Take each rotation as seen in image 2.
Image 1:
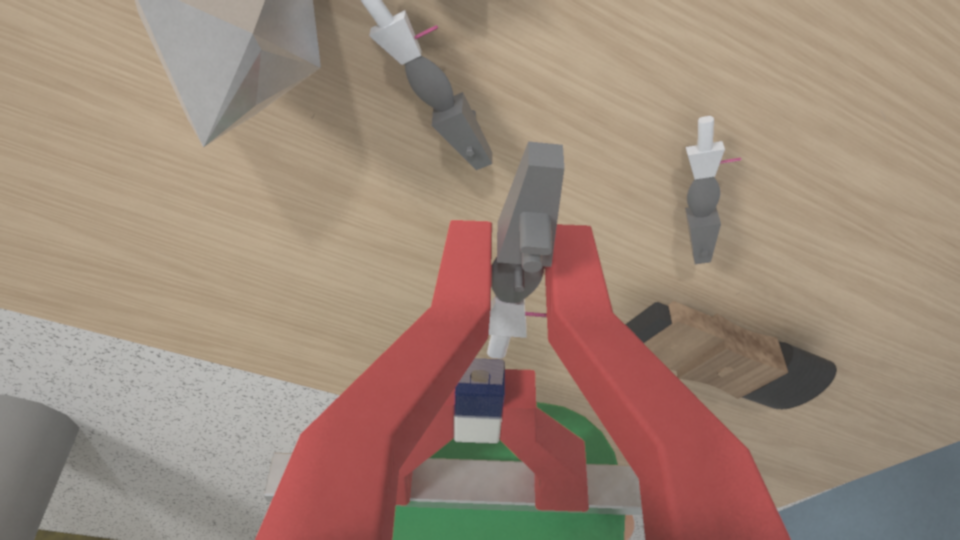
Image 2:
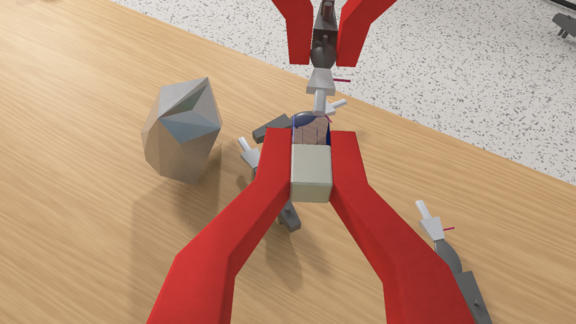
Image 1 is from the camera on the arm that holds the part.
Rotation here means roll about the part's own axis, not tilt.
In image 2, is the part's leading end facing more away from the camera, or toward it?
toward
